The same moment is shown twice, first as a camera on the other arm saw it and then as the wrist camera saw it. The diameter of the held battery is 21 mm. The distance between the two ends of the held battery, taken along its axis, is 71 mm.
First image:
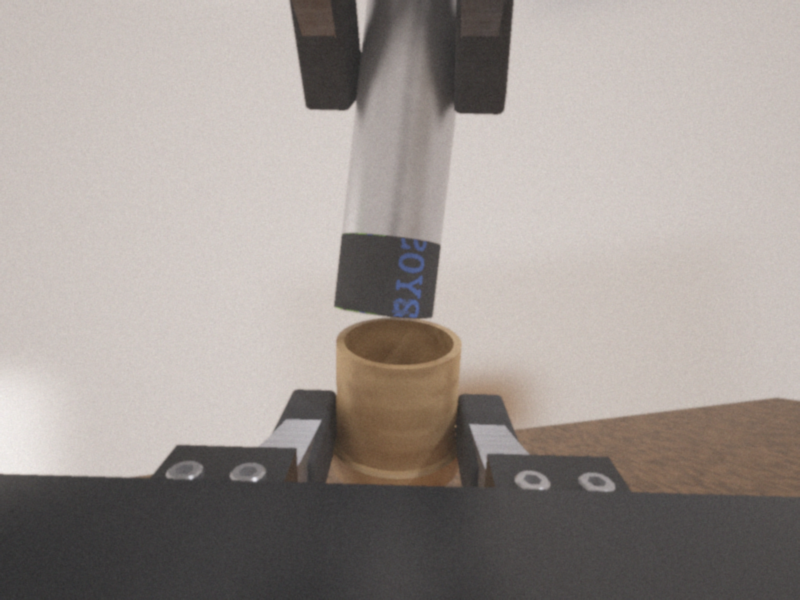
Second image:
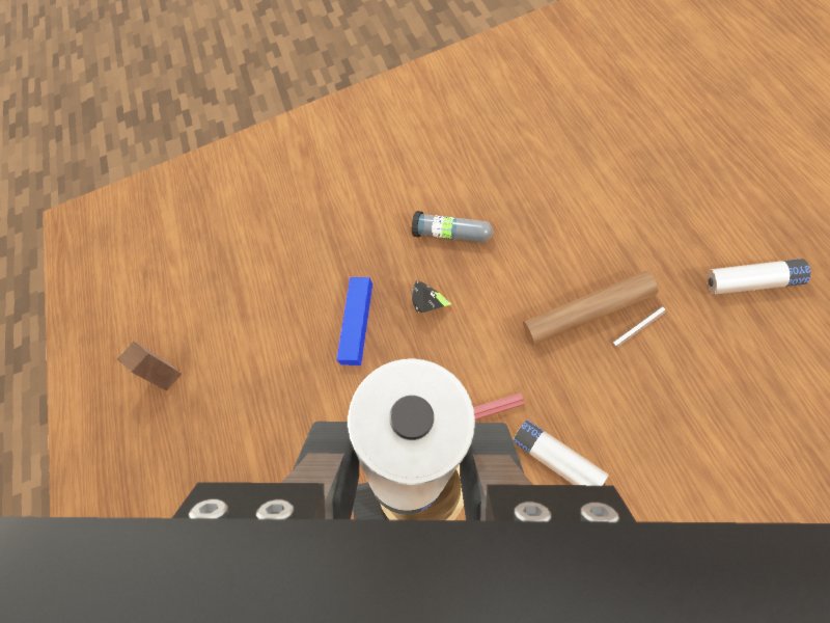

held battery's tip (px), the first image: (383, 313)
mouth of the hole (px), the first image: (399, 340)
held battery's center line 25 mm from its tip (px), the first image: (396, 194)
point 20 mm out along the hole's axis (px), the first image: (402, 244)
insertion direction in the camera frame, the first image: [-0.03, 0.94, 0.34]
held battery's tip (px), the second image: (406, 474)
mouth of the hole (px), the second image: (422, 487)
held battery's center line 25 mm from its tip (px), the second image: (407, 460)
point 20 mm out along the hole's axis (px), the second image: (423, 505)
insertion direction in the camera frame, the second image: [0.00, 0.10, 1.00]
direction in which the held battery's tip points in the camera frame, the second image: [-0.03, 0.40, 0.91]
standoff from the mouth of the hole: 0.39 cm
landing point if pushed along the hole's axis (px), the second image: (406, 472)
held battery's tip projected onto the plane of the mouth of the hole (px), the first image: (382, 330)
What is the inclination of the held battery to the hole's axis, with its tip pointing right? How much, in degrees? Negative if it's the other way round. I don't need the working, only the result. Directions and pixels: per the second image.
-1
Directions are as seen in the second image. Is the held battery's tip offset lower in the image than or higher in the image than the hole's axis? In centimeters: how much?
0.43 cm higher
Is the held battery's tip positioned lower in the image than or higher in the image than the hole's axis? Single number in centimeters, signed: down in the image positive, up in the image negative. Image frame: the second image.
-0.43
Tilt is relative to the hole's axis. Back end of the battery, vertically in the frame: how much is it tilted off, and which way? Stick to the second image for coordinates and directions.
18°, up
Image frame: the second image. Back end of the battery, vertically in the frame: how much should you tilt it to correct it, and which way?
18°, down
